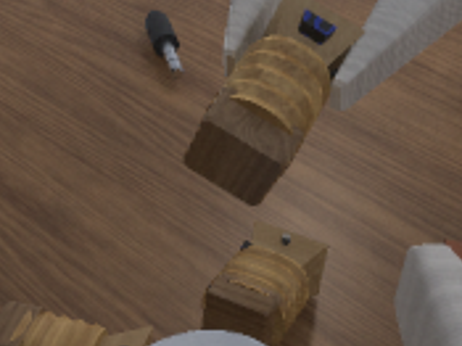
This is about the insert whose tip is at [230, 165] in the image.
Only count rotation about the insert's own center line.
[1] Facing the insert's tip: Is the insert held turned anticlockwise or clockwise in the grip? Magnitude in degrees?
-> clockwise, 22°
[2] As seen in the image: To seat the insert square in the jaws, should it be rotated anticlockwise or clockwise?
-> anticlockwise
